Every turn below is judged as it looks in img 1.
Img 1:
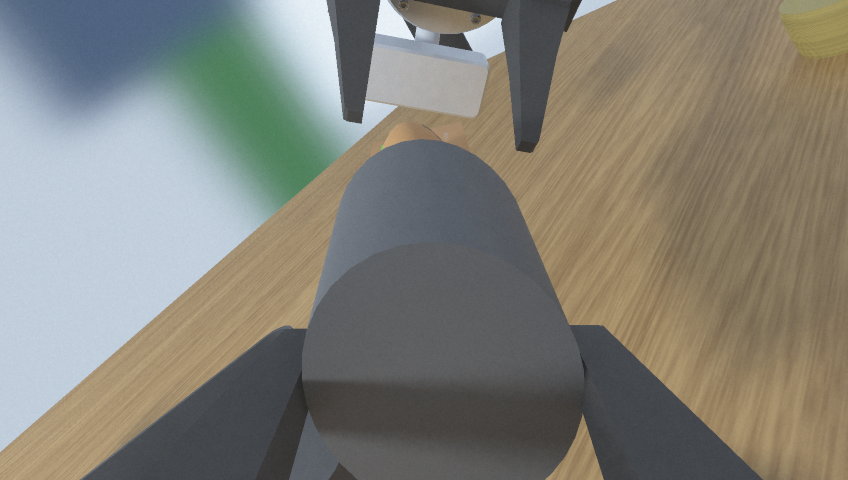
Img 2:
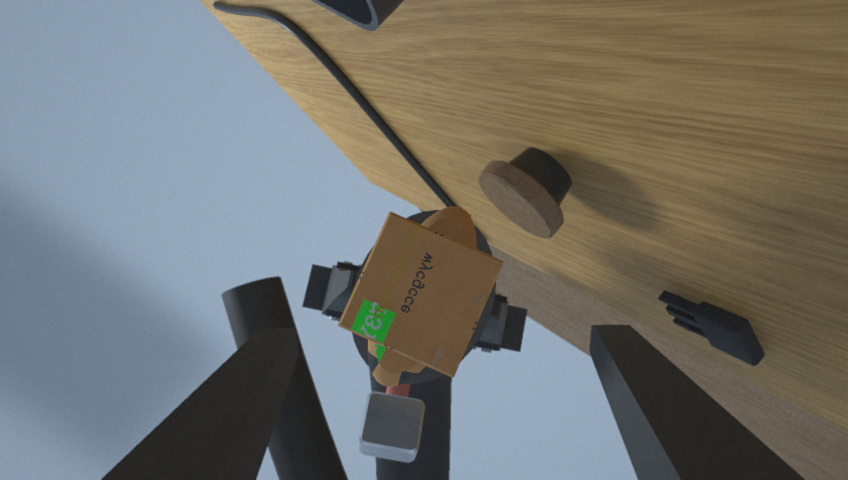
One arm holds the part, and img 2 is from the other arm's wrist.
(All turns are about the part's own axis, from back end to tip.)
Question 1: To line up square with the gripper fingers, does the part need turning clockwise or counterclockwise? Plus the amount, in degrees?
12° clockwise
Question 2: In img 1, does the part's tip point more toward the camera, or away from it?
Away
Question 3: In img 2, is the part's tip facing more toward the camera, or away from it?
Toward
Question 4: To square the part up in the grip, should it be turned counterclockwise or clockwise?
Clockwise
